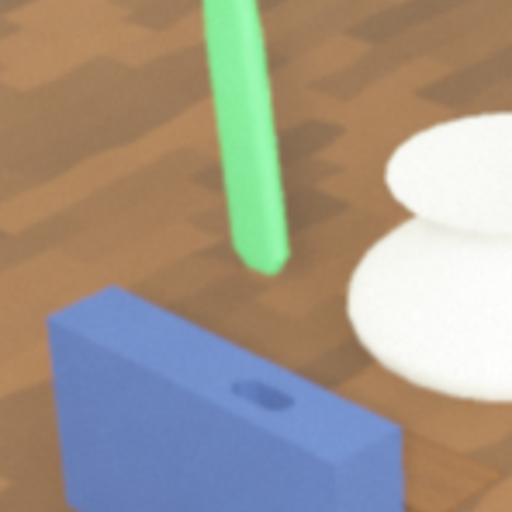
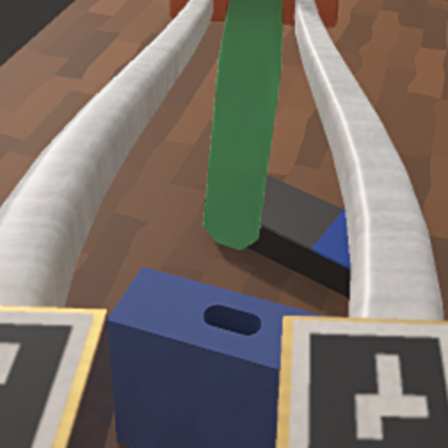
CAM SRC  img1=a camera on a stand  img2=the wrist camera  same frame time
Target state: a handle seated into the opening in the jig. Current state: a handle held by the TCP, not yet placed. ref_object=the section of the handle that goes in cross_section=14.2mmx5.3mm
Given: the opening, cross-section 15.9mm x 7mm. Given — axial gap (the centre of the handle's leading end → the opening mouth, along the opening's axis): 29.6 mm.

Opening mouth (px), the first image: x=262, y=394
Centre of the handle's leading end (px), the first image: x=263, y=266
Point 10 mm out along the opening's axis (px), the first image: x=259, y=354
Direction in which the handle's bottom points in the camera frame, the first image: [0.03, 0.86, 0.52]
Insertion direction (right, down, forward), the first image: [-0.04, 0.83, 0.55]
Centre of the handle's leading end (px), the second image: x=229, y=241
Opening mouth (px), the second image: x=232, y=319
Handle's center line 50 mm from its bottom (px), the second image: x=249, y=69
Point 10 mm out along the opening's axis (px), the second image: x=232, y=292
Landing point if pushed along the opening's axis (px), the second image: x=228, y=327
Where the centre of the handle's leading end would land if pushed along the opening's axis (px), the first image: x=271, y=389
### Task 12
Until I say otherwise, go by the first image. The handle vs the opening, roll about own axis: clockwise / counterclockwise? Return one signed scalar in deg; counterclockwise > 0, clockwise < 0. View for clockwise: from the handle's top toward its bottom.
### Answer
-1.6
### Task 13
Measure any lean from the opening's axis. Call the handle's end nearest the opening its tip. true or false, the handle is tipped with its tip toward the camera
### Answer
true
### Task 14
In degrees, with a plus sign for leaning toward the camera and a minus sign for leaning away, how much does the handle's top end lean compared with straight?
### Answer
-3.2°
